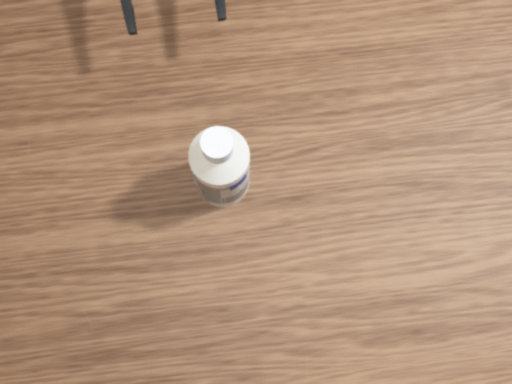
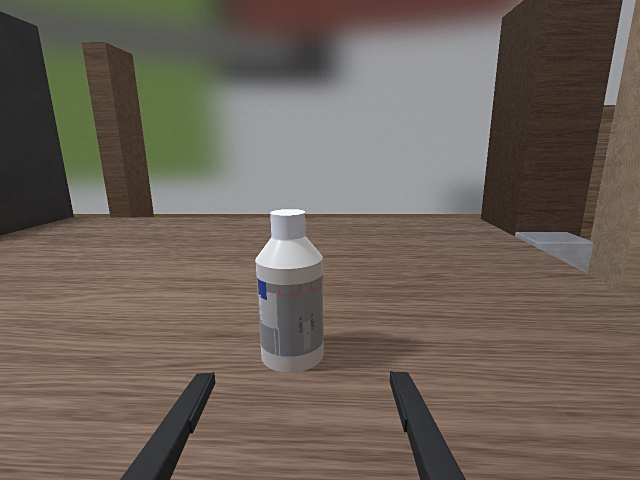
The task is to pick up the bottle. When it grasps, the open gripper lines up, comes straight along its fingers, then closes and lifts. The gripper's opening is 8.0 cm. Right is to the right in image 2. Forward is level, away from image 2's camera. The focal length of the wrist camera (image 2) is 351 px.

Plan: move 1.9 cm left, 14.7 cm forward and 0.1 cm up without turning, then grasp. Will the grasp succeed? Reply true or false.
true

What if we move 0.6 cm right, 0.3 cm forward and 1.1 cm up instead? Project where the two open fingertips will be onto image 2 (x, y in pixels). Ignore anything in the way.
(228, 352) and (403, 350)

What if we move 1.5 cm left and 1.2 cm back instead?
(171, 395) and (359, 394)

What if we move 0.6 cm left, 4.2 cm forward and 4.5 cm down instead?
(231, 397) and (363, 397)

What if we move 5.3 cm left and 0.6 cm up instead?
(96, 366) and (272, 365)
